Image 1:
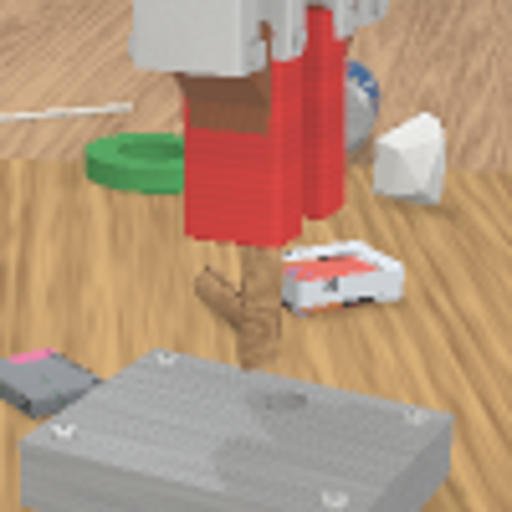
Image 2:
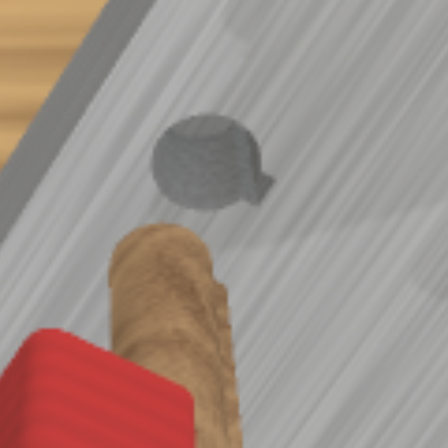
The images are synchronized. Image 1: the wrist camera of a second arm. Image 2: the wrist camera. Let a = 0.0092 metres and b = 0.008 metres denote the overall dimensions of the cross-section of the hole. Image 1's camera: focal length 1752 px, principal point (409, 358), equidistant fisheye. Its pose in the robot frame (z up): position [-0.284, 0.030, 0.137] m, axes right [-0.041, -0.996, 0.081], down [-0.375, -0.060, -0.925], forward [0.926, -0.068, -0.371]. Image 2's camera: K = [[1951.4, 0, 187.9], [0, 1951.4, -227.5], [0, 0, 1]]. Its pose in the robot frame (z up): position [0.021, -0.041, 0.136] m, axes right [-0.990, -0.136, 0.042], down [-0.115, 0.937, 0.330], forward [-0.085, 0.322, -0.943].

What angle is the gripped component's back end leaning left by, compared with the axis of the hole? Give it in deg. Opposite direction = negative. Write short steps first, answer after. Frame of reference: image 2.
Tip at (160, 267)
10 mm back along its center line: (165, 354)
If it were straight, that would be at (165, 354)
The difference has a component of 0.0 px right
At about 15.24 px/mm, that's 0.0 / 15.24 = 0.0 mm
Its back end leans asin(0.0 / 10) = 0° that way
Answer: 0
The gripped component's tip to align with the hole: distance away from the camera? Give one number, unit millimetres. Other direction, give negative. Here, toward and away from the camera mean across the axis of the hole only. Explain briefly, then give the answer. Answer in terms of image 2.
Image 2: tip at (160, 267), hole at (206, 163)
Image 1: tip at (258, 362), hole at (285, 399)
Let g be the gap along the axis, d the offset away from image 2's camera, and s the offset to the right in image 2
s ≈ -3.8 mm
In image 2 it looks 6.9 mm out along the axis: 0.51 g + 0.86 d + 0.02 s = 6.9
In image 1 it looks 6.4 mm out along the axis: 0.92 g - 0.08 d - 0.39 s = 6.4
Solving: g = 5.8 mm, d = 4.7 mm
Answer: -4.7
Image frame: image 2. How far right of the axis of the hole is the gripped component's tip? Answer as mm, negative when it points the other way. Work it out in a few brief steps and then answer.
Tip at (160, 267), hole at (206, 163)
Gap along the axis ≈ 5.8 mm
Pushed straight in, it lands at (158, 222)
Its miss has a component of 52.0 px left
Scale that way ≈ 13.72 px/mm
Offset = 52.0 / 13.72 = 3.8 mm
Answer: -3.8
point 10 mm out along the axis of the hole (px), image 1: (288, 348)
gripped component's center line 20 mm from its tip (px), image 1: (263, 256)
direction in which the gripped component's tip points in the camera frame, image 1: [-0.08, 0.93, 0.37]
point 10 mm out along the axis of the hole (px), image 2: (213, 239)
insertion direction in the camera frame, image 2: [-0.04, -0.33, 0.94]
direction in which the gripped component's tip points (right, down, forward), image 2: [-0.04, -0.33, 0.94]
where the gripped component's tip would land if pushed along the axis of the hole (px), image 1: (256, 391)
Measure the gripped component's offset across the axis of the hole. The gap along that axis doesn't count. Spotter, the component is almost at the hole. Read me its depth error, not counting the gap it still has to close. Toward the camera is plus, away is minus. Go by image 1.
-2.8 mm
